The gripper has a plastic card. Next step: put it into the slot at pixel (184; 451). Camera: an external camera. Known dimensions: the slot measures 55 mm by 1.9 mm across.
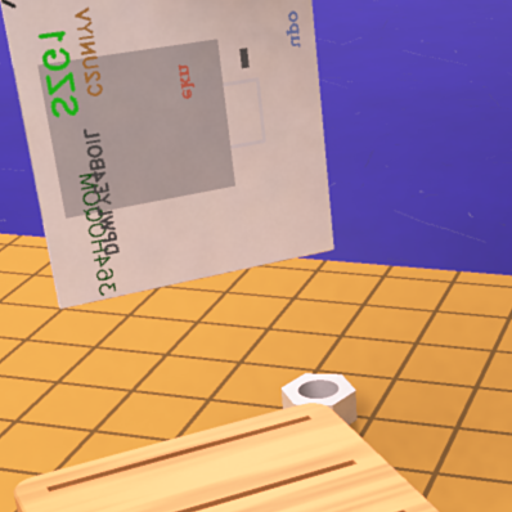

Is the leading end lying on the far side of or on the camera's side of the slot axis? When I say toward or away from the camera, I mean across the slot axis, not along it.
Far side
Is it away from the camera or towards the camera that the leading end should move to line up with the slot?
Towards
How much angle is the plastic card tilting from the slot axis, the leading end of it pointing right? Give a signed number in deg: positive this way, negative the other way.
1
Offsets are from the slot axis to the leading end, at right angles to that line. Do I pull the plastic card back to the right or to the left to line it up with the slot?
left
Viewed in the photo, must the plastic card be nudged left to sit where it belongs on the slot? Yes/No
Yes
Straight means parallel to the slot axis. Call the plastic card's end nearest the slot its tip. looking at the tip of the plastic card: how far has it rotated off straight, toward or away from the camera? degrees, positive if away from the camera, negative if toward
-5°
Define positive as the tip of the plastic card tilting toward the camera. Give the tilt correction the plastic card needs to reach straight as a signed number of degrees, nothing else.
-5
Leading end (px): [202, 278]
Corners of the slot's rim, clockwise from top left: [48, 486], [306, 416], [310, 419], [51, 491]
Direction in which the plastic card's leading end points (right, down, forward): [0.07, 0.89, 0.45]
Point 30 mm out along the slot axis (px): [166, 312]
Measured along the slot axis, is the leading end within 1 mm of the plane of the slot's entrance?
No
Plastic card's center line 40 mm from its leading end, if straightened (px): [178, 59]
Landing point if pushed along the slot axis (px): [220, 440]
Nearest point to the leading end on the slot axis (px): [163, 288]
